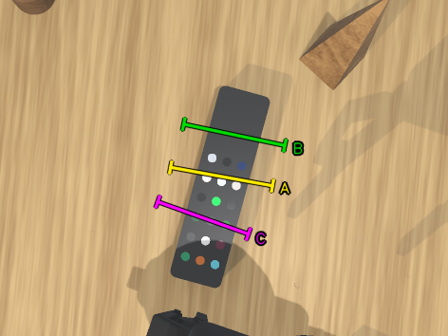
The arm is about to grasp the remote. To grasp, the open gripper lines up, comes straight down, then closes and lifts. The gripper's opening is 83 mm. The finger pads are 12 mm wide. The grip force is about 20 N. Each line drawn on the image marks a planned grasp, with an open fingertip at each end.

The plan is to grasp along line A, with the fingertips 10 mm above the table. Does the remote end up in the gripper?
Yes
